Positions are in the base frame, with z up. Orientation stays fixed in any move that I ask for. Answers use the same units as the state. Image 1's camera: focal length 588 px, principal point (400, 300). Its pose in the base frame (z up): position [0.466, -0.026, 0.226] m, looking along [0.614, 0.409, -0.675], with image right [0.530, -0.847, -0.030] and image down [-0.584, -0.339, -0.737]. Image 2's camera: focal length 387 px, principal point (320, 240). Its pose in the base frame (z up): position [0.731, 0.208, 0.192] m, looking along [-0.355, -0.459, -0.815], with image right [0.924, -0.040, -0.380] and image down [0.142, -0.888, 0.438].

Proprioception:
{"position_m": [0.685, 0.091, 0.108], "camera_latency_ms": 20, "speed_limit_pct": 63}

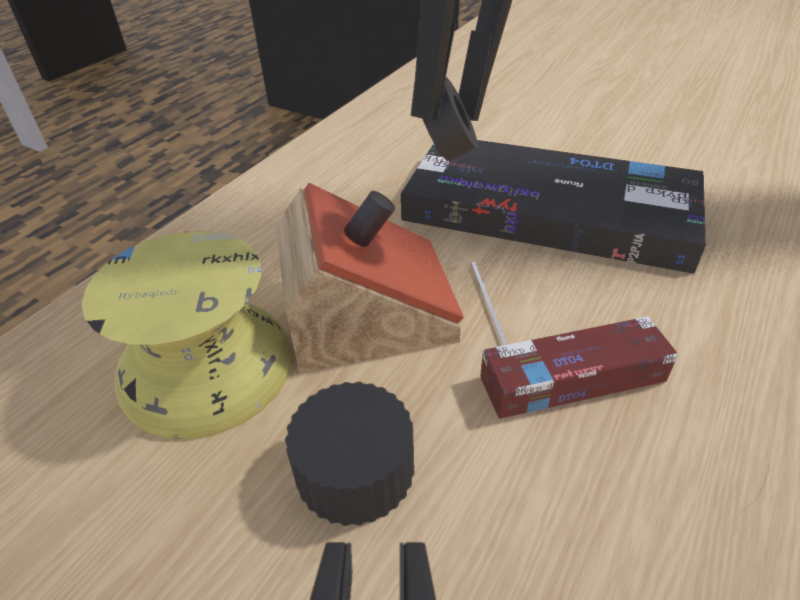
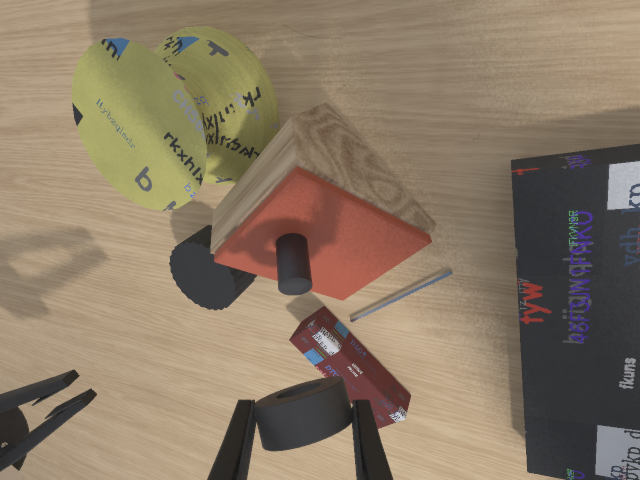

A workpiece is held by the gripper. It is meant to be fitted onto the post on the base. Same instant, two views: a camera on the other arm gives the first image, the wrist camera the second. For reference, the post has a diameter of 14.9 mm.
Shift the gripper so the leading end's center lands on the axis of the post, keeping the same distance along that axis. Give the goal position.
[0.687, 0.091, 0.107]
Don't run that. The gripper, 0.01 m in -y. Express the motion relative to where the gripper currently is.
[0.000, -0.010, 0.000]
